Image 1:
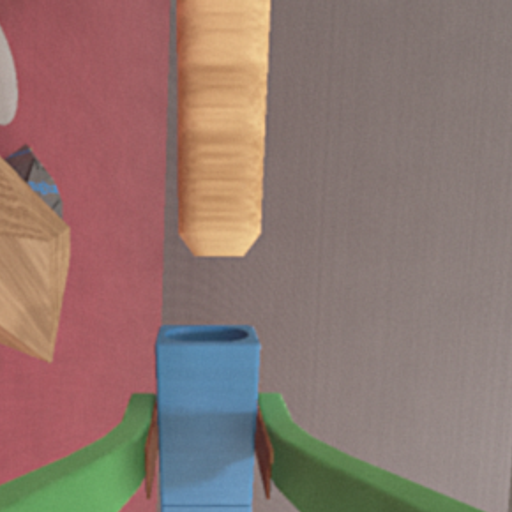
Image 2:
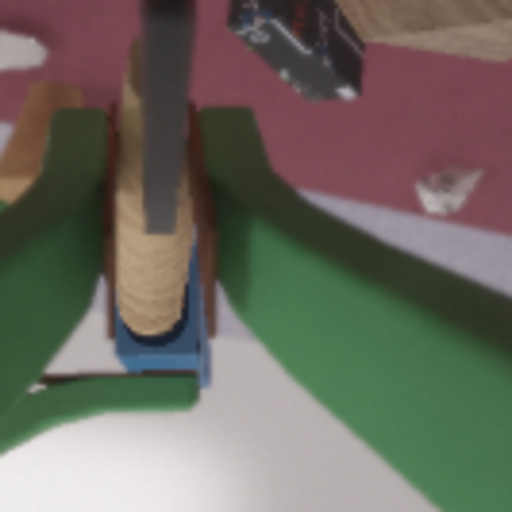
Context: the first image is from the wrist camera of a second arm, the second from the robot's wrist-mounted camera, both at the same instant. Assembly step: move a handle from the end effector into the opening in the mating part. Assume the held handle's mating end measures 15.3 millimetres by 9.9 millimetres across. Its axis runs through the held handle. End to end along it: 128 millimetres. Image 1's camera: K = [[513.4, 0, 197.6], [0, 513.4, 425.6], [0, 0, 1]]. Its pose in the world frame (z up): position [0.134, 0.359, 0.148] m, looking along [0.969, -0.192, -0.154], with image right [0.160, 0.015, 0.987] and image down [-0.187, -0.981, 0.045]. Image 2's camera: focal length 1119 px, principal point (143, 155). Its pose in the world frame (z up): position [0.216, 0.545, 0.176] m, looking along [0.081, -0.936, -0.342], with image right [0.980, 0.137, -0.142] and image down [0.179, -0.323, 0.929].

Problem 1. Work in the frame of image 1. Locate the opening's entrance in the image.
(206, 333)

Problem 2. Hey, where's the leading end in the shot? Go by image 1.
(218, 255)

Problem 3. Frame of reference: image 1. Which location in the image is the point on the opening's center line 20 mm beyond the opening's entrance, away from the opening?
(207, 227)

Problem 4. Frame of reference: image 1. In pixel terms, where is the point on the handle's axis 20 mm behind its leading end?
(220, 136)

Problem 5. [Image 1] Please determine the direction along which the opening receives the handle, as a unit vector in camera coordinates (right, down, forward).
[0.00, 0.90, 0.43]

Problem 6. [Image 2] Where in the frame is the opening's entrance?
(154, 298)

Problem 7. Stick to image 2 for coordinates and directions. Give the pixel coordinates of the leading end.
(149, 291)

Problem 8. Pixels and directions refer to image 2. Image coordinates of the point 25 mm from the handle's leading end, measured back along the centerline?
(150, 251)

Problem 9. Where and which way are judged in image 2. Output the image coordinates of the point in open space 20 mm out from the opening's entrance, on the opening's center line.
(141, 270)

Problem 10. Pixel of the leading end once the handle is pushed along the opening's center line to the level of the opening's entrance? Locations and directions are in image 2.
(158, 310)

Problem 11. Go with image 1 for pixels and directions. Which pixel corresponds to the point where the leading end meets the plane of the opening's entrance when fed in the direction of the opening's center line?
(217, 333)

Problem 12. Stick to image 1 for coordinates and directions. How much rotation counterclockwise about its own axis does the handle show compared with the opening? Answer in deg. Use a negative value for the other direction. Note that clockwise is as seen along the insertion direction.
0

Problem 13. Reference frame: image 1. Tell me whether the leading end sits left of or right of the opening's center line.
right

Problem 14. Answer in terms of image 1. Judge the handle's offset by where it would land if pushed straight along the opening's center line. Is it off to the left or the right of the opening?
right

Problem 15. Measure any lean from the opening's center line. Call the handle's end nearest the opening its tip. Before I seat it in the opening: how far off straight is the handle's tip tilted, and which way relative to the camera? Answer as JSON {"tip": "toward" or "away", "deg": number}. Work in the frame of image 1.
{"tip": "toward", "deg": 6}

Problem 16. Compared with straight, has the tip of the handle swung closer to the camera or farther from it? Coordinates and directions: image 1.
closer

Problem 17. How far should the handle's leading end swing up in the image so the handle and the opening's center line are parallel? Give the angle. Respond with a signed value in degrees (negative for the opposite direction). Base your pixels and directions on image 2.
0
